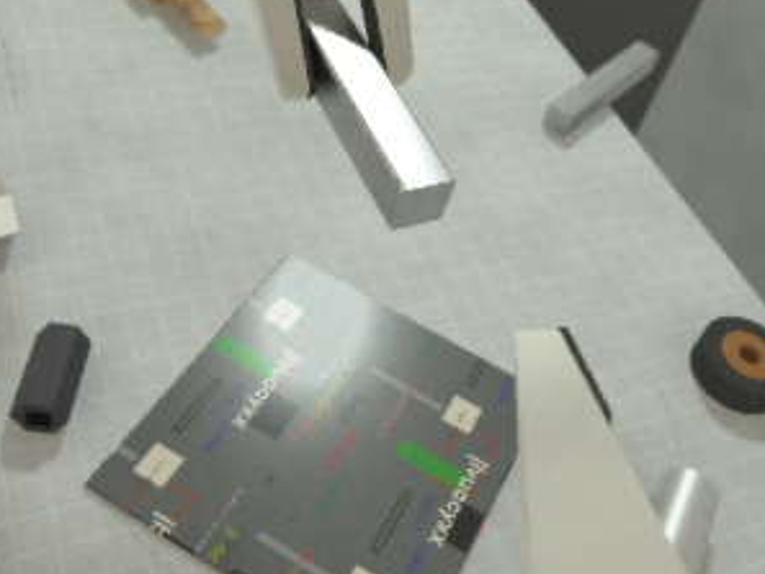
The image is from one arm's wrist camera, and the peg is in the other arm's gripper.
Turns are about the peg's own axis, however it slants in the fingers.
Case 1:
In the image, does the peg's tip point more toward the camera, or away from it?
Toward
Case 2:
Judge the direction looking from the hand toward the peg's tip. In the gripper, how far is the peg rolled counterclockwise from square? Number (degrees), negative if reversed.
10
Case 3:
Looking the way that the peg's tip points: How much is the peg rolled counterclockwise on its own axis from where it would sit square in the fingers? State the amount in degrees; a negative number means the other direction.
10
